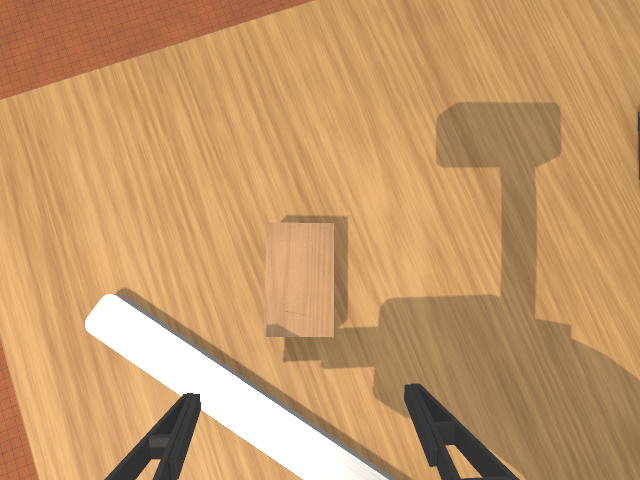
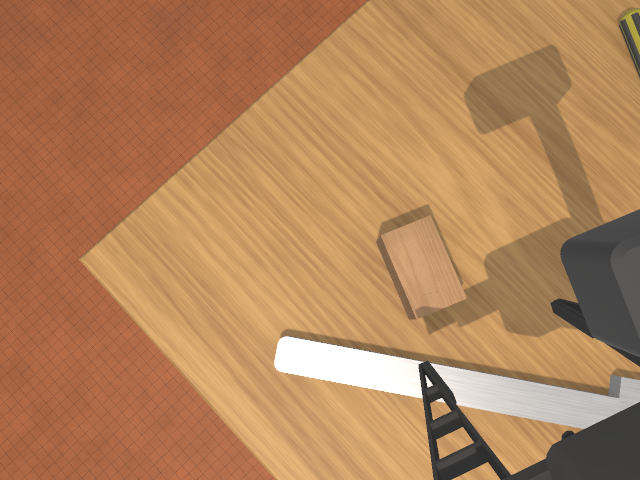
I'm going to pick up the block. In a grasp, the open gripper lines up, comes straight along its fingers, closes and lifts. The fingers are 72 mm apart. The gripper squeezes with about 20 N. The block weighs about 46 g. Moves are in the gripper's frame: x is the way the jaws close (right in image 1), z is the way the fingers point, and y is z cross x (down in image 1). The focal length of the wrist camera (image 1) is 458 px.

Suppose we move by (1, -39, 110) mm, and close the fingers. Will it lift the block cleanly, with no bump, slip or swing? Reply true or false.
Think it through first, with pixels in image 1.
Open fingertips: (236, 221) and (364, 218)
Their height above the table: 27 mm
Way in: clear.
The fingers overlap it by 8 mm from their tips.
Width at the pads: 36 mm
Once gripped, the pads press on it head-on.
Weight: about 46 g
Center of mass: (299, 281)
The pads can hold that.
Answer: true

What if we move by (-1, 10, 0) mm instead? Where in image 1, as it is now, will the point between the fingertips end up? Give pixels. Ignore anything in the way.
(301, 421)

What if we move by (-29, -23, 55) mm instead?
(237, 284)
